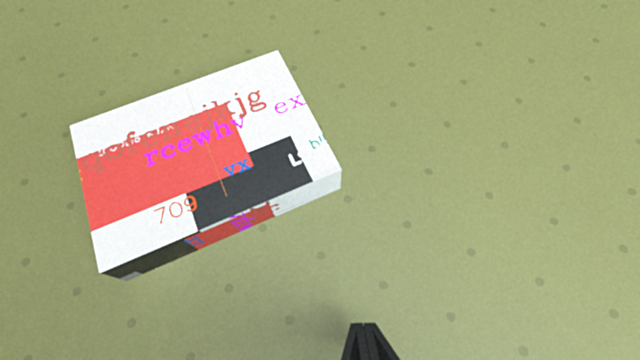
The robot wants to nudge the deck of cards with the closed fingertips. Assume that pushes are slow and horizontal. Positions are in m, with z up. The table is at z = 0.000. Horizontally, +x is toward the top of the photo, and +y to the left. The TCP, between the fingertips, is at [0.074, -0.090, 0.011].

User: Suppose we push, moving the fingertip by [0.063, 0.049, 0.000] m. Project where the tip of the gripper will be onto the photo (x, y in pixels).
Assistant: [224, 158]

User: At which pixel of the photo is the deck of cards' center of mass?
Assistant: [207, 157]

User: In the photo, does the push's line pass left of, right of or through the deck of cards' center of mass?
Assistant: Right of it

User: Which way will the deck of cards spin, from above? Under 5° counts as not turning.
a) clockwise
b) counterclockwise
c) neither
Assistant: b
